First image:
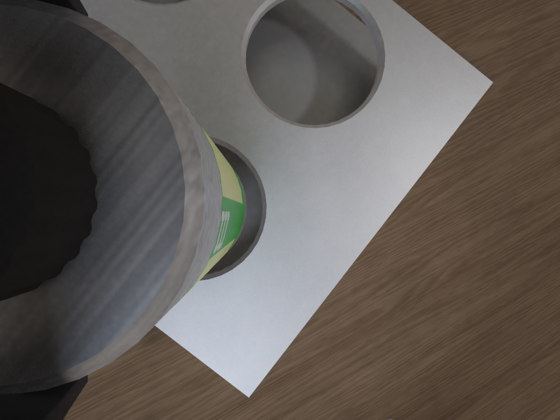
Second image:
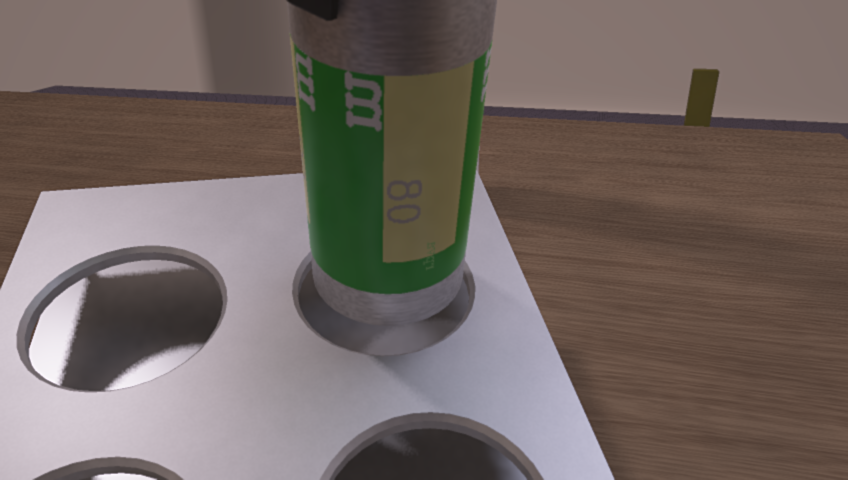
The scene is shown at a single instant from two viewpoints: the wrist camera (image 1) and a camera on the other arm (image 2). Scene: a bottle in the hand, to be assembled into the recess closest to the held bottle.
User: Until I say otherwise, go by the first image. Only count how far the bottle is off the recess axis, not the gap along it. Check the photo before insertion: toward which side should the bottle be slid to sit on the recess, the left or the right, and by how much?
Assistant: The right, 1.7 mm
